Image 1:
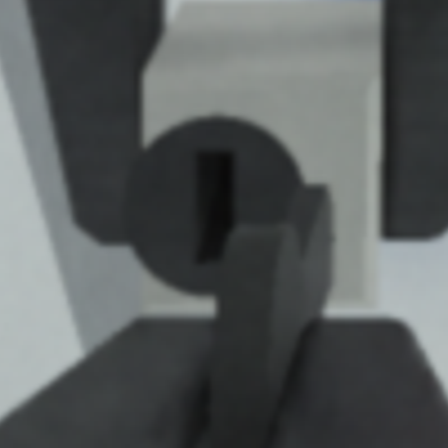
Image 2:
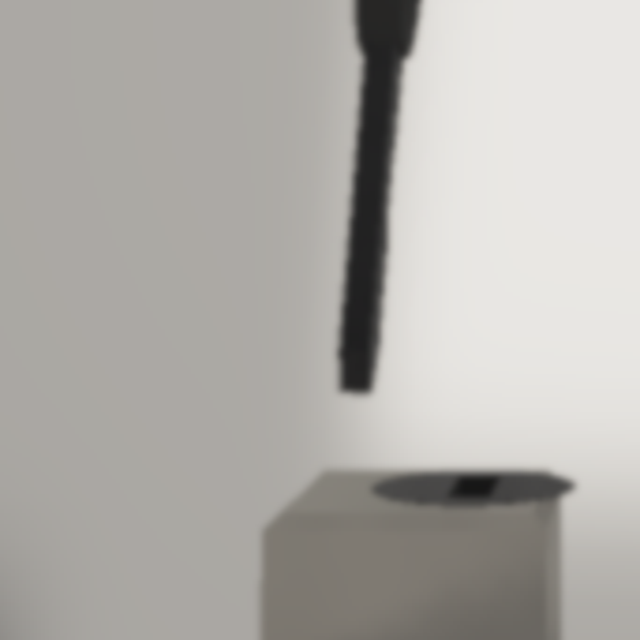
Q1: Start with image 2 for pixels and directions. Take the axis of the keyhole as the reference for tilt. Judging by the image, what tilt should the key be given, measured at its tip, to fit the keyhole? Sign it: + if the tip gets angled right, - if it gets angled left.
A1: 4°

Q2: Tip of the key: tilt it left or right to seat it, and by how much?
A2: Right by 4°

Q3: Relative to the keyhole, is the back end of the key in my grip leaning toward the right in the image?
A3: Yes

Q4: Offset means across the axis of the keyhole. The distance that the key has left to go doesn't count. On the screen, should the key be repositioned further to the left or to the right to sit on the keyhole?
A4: It should be repositioned further to the right.

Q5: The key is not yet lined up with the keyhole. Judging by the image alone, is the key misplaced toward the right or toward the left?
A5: Toward the left

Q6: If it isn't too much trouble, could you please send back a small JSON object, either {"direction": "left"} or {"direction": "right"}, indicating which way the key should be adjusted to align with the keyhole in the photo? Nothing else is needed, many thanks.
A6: {"direction": "right"}
